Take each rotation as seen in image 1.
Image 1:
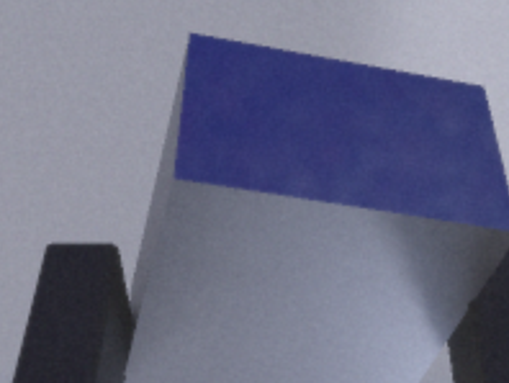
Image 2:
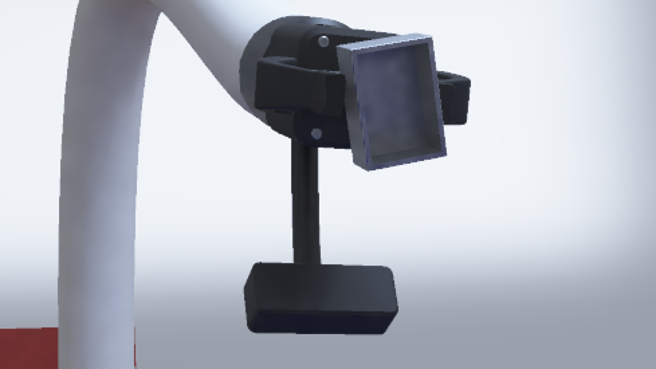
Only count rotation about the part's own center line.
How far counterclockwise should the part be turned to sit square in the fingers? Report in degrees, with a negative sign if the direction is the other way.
14
